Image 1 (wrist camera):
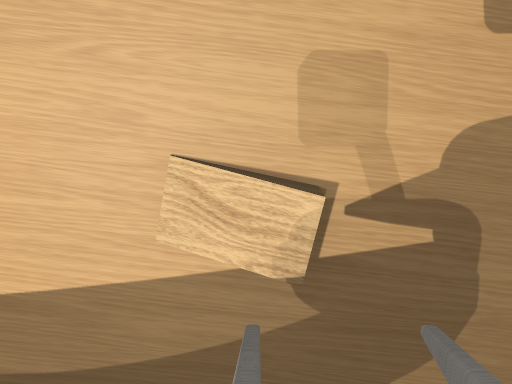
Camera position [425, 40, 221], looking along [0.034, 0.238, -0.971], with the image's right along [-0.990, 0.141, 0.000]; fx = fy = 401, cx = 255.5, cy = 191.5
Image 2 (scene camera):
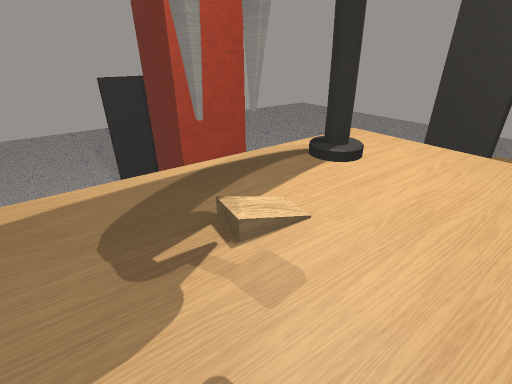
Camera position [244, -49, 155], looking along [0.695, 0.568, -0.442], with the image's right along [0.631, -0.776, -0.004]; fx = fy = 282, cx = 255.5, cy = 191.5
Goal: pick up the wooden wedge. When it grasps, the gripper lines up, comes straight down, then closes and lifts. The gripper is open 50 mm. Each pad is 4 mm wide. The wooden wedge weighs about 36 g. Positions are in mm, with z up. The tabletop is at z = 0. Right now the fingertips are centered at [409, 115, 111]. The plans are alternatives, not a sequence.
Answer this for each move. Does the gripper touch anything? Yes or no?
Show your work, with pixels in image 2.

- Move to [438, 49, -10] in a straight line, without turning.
Path of the gripper's tip: [228, 115] to [306, 249]
Height above the table: 111 mm to -10 mm
After 130 mm, a finger hits the table at [282, 251].
Answer: Yes

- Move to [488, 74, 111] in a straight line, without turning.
Path of the gripper's tip: [228, 115] to [319, 107]
Height above the table: 111 mm to 111 mm
Nothing is in the way.
Answer: No

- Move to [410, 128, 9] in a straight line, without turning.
Path of the gripper's tip: [228, 115] to [223, 217]
Height above the table: 111 mm to 9 mm
After 93 mm, a finger hits the wooden wedge at [243, 201].
Answer: Yes

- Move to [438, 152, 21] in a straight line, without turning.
Path of the gripper's tip: [228, 115] to [226, 190]
Height above the table: 111 mm to 21 mm
Nothing is in the way.
Answer: No

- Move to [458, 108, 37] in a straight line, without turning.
Path of the gripper's tip: [228, 115] to [269, 181]
Height above the table: 111 mm to 37 mm
Nothing is in the way.
Answer: No
